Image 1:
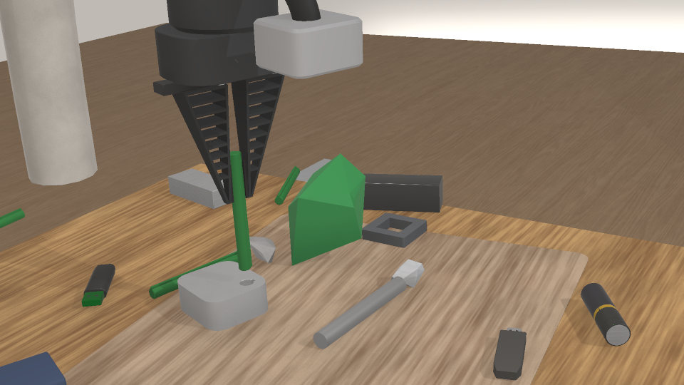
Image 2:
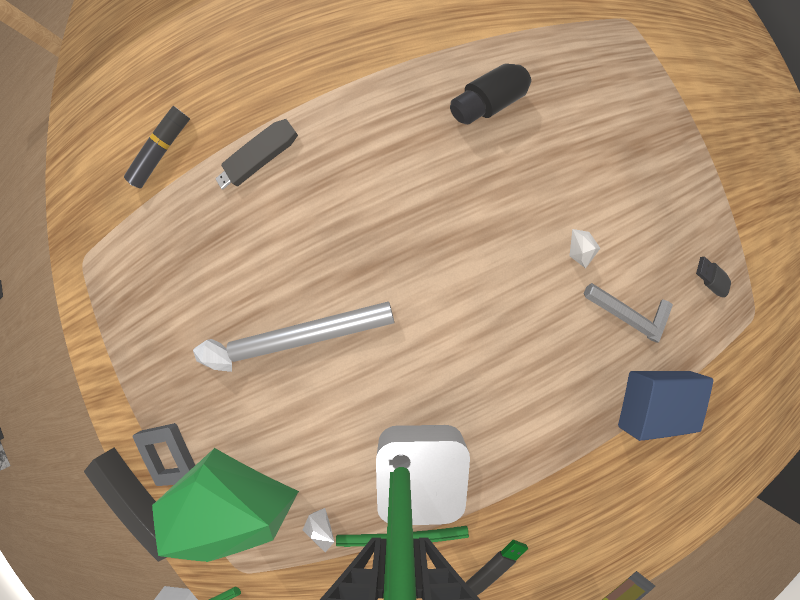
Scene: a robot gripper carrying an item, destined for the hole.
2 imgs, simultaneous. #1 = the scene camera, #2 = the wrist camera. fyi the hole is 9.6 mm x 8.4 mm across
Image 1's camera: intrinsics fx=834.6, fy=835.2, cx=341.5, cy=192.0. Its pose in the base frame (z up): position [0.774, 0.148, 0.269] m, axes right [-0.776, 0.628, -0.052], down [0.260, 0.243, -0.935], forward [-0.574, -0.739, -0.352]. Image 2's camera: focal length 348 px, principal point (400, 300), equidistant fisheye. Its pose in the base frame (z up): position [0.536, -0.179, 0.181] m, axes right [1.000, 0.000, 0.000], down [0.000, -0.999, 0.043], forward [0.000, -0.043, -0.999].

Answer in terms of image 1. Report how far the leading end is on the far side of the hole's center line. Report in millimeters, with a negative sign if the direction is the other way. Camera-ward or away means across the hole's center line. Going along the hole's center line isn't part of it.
+0.1
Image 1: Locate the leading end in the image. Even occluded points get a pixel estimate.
(244, 268)
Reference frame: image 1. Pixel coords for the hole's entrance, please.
(246, 282)
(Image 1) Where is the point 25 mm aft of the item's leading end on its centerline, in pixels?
(241, 231)
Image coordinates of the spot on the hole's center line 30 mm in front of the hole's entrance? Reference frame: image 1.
(242, 238)
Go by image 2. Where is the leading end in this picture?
(401, 473)
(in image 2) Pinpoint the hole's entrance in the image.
(401, 462)
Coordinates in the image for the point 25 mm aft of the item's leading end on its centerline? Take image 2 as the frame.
(401, 506)
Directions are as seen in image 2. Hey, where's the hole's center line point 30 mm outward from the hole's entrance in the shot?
(401, 499)
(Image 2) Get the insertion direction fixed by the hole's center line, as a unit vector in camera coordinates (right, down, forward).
[0.00, -0.04, 1.00]
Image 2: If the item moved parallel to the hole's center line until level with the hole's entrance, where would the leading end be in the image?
(401, 463)
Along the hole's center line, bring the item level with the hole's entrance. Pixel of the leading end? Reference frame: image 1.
(246, 282)
